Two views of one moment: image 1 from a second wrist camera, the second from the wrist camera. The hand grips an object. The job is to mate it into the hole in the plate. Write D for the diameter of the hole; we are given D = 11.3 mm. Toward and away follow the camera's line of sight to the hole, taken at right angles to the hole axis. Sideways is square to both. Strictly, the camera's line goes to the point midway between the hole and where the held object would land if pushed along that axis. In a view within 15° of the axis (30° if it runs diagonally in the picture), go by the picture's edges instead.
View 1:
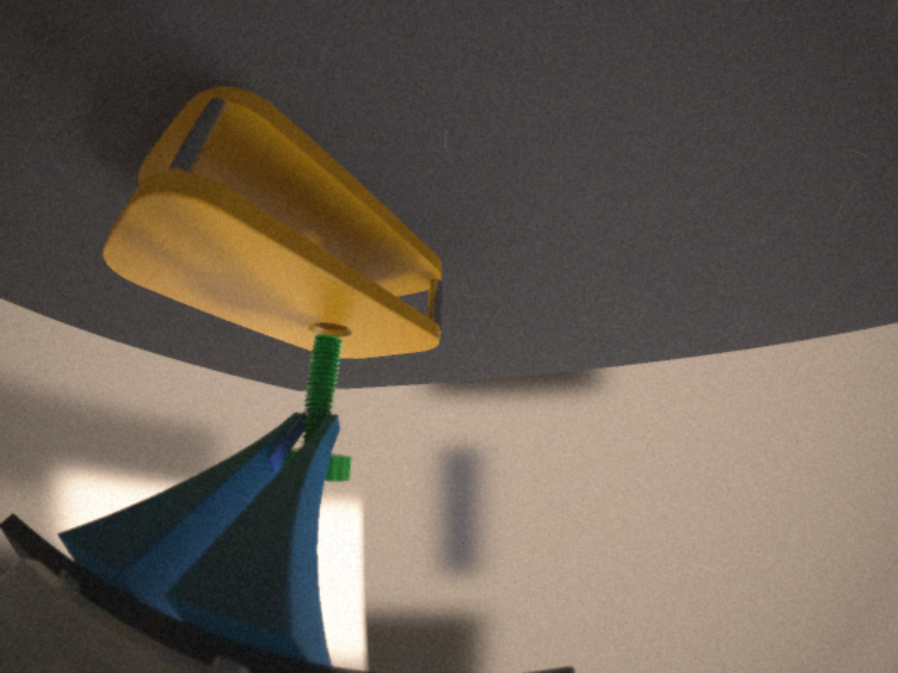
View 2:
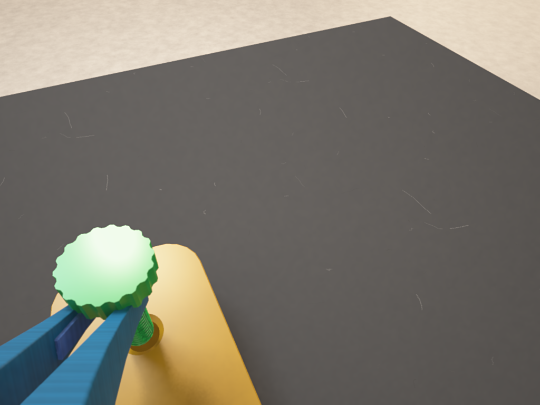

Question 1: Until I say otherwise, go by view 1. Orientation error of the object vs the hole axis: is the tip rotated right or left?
right
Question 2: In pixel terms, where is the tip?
[328, 338]
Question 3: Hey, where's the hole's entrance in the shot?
[330, 330]
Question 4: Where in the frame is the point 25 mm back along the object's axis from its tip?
[317, 415]
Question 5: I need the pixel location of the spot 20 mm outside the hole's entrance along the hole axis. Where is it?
[324, 390]
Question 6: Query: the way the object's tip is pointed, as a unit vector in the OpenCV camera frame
[0.07, -0.95, 0.30]
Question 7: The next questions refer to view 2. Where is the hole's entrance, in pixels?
[142, 333]
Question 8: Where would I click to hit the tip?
[139, 332]
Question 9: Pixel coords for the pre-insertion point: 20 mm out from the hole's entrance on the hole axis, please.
[126, 307]
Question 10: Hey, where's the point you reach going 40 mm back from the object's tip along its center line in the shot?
[109, 270]
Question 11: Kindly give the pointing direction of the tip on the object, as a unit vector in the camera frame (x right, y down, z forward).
[-0.07, 0.67, 0.74]
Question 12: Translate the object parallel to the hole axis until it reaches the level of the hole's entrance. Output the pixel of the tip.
[141, 335]
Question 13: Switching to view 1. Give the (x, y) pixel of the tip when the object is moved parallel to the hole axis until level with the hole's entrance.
[329, 329]
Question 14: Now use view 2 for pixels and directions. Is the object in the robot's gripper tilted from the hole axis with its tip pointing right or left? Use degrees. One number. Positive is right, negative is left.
-2
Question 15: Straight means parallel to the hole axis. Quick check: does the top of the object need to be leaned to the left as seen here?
Yes.
